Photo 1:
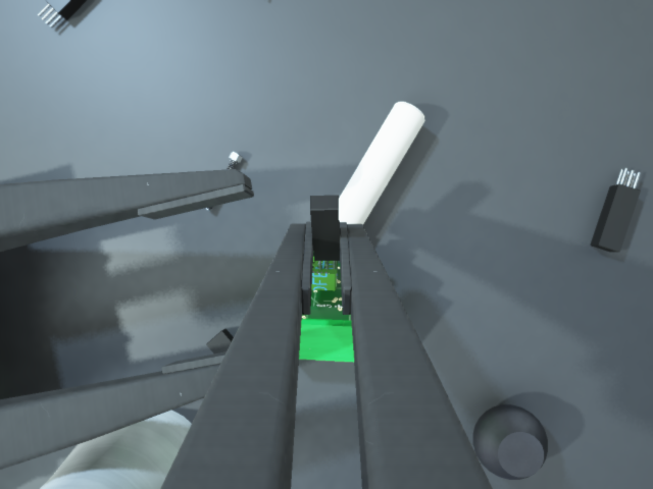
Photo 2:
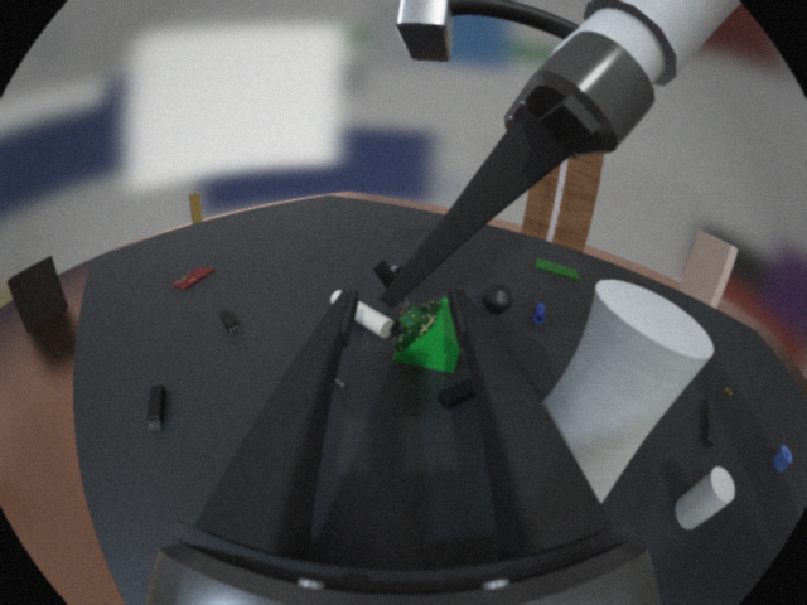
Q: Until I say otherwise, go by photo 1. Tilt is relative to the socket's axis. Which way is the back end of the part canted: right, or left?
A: It's canted left.

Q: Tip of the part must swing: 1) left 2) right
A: 1

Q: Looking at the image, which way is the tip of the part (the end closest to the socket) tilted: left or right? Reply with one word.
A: right

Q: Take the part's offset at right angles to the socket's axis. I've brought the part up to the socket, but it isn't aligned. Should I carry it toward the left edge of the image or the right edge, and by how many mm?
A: The left edge, 3 mm

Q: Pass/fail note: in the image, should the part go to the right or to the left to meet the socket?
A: To the left

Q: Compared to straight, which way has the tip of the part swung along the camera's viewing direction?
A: Away from the camera

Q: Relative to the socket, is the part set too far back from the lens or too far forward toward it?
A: Too far forward toward the lens, 2 mm.

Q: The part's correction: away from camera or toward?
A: Away from the camera.
